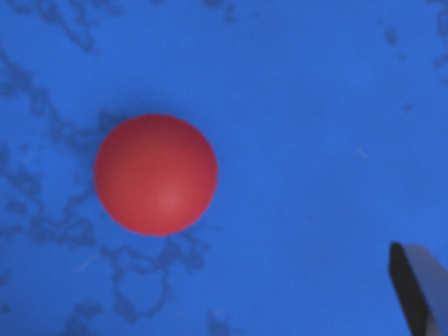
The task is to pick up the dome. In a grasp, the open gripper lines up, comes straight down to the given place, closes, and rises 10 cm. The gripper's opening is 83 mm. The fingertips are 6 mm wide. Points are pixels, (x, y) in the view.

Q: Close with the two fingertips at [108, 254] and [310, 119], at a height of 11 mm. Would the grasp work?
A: No.
